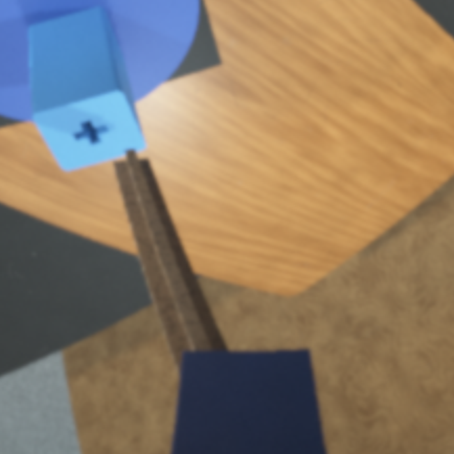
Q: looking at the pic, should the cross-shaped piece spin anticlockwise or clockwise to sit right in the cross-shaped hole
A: anticlockwise

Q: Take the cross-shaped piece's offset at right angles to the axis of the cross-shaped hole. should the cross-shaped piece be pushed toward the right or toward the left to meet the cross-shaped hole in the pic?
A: toward the left

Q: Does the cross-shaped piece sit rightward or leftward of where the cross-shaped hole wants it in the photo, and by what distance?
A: Rightward, 7.2 mm

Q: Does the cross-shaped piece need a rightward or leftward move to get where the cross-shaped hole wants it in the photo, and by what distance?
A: Leftward, 7.2 mm

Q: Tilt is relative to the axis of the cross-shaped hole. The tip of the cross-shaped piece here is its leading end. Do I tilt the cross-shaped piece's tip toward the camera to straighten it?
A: Yes.
